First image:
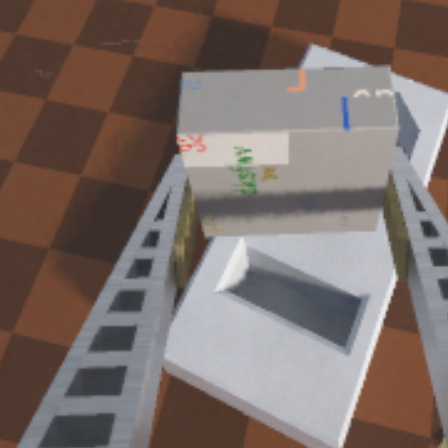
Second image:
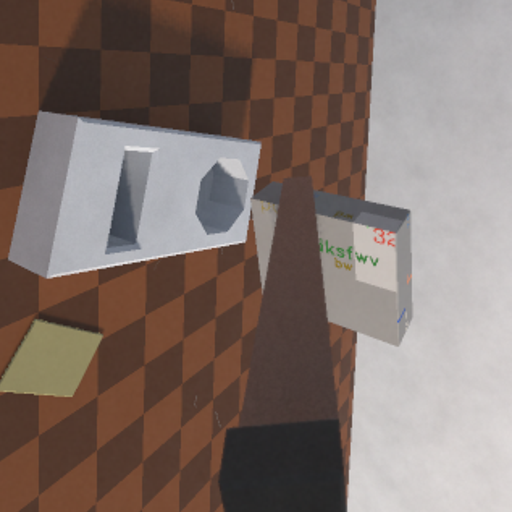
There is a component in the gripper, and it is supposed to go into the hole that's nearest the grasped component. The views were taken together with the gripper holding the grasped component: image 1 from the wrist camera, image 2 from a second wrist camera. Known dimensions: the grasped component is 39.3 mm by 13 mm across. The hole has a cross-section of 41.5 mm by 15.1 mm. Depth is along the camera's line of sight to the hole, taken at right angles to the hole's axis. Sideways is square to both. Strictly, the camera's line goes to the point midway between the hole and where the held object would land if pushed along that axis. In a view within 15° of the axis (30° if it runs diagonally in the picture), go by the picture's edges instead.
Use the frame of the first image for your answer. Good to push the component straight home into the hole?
No. Twist the component 26 degrees clockwise, as seen from its back end. Move the component 1.1 mm away from the viewer. Then guide it straight in.
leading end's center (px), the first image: (290, 206)
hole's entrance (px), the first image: (292, 292)
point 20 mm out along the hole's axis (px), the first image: (292, 272)
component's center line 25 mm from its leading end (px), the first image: (288, 160)
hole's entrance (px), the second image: (133, 198)
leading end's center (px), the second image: (267, 239)
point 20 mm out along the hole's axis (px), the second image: (165, 208)
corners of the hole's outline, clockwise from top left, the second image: (127, 150), (155, 152), (138, 245), (109, 249)
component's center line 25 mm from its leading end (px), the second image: (329, 257)
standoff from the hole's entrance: 73.0 mm
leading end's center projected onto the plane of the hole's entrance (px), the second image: (131, 200)
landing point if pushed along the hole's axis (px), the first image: (292, 296)
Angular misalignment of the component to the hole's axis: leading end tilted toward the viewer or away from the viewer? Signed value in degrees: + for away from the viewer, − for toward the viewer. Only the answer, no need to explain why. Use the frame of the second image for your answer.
0
